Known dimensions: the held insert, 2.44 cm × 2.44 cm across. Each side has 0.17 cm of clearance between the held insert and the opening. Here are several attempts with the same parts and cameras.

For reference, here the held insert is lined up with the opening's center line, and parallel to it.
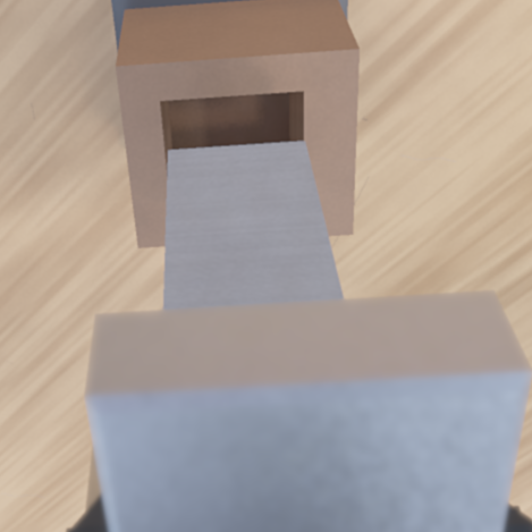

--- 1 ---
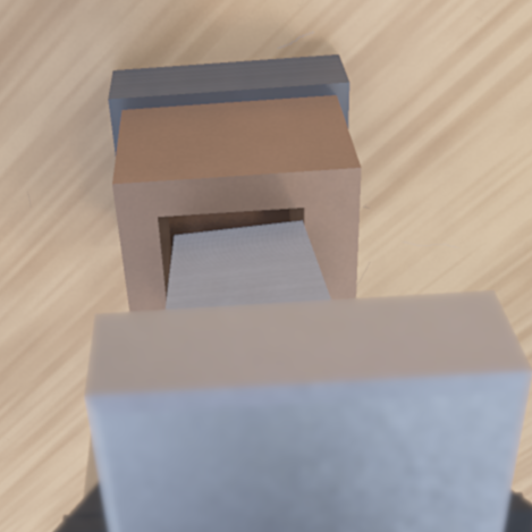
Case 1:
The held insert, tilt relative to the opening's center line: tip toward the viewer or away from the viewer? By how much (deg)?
away, 16 degrees
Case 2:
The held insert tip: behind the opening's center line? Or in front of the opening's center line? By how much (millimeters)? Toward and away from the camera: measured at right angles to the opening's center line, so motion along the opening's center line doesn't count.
behind, 0.9 mm
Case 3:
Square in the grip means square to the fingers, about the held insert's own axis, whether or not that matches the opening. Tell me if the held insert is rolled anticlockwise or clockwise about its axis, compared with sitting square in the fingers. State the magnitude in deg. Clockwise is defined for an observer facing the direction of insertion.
anticlockwise, 3 degrees
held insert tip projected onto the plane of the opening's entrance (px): (243, 275)

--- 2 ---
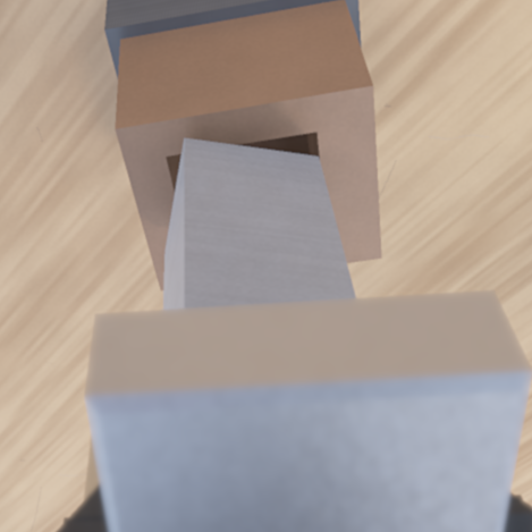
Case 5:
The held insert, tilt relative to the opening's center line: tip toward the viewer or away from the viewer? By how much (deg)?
away, 8 degrees
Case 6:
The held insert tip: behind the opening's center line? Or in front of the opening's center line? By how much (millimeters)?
in front, 3.7 mm
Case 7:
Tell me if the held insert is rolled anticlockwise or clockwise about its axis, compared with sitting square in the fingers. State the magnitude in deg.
clockwise, 13 degrees
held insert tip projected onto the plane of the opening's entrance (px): (237, 189)

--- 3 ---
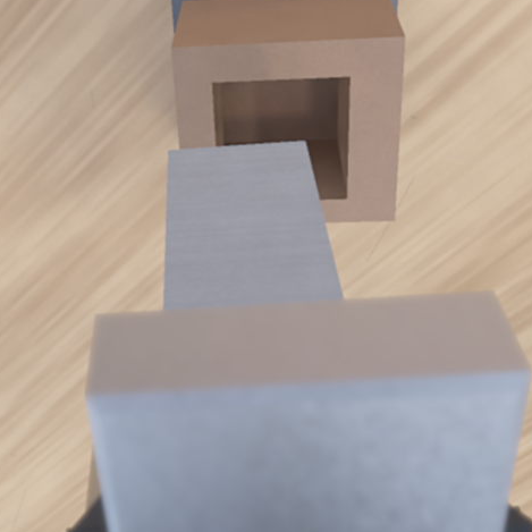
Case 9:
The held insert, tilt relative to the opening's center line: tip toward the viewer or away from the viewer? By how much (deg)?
toward, 2 degrees
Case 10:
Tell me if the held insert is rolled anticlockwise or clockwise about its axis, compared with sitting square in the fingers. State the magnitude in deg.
0 degrees
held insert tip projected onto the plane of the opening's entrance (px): (241, 142)

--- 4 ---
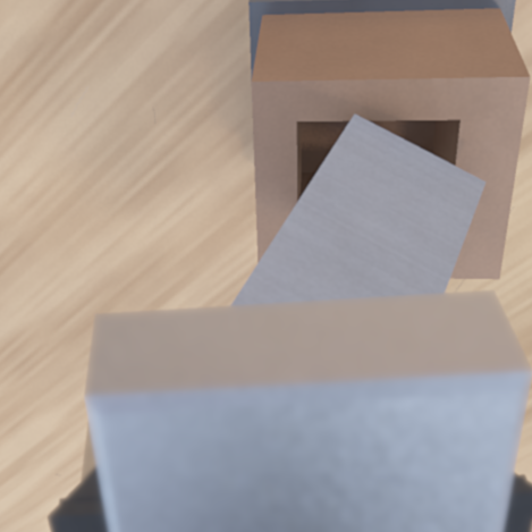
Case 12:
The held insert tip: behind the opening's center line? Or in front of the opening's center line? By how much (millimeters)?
in front, 0.7 mm
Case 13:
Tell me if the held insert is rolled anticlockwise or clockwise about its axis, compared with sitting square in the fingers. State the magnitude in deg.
clockwise, 23 degrees
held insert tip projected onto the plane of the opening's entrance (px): (387, 185)

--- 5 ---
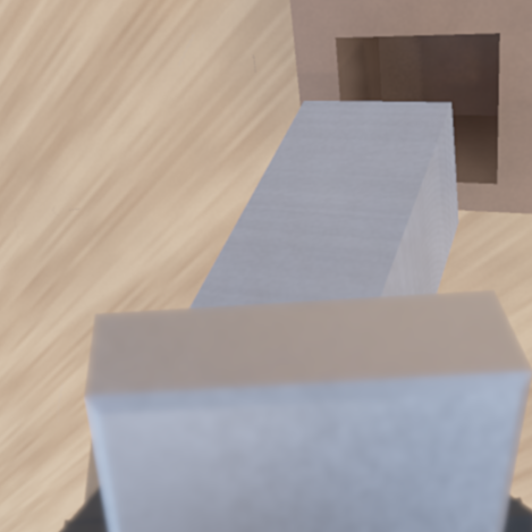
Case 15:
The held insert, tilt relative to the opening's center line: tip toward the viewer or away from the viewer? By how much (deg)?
toward, 11 degrees
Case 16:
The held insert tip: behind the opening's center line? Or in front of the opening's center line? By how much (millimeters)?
behind, 5.1 mm
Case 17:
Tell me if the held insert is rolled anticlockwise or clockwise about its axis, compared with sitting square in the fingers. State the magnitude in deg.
anticlockwise, 6 degrees
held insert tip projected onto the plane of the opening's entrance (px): (398, 131)

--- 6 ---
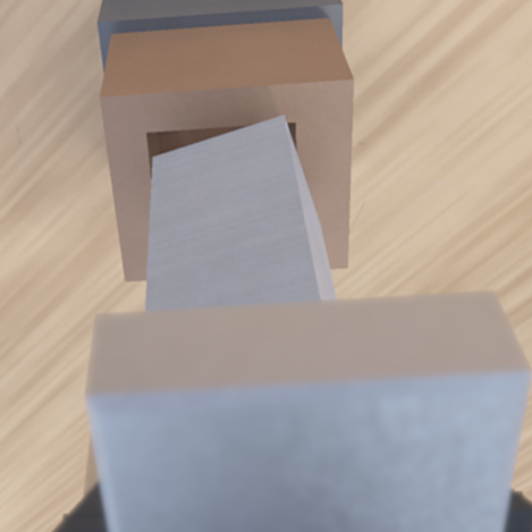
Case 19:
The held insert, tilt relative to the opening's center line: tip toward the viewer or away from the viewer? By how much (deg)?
toward, 2 degrees
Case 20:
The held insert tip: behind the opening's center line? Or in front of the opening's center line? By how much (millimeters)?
in front, 4.5 mm
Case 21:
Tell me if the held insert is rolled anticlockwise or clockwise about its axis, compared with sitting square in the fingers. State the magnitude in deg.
anticlockwise, 16 degrees
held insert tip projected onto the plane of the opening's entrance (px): (236, 171)

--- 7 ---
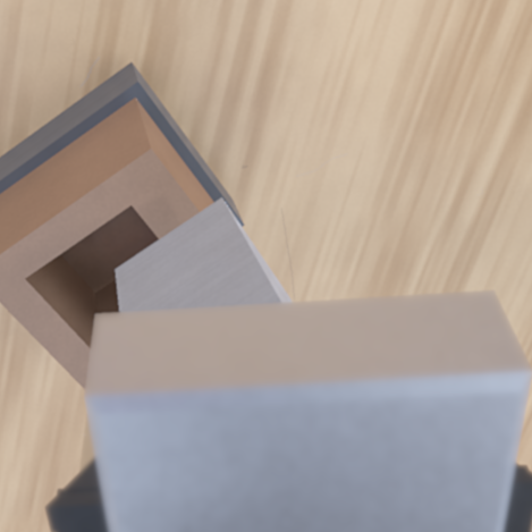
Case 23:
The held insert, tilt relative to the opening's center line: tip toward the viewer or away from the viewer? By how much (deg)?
away, 10 degrees
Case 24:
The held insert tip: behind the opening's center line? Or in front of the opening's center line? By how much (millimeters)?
in front, 8.0 mm
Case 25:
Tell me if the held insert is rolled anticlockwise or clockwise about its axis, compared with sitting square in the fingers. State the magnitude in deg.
anticlockwise, 28 degrees
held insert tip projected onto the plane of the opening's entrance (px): (188, 236)
